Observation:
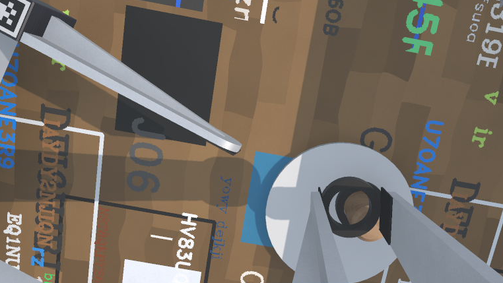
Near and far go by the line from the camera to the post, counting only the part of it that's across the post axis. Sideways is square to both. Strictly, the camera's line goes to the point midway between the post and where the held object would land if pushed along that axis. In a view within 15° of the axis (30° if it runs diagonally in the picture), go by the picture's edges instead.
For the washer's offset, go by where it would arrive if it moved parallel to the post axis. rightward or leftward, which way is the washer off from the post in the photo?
leftward
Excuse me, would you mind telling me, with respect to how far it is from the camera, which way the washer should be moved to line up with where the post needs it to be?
Farther from the camera
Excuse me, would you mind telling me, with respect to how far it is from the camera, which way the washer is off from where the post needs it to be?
Too near the camera
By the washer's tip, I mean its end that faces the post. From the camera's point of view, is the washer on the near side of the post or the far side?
The near side.
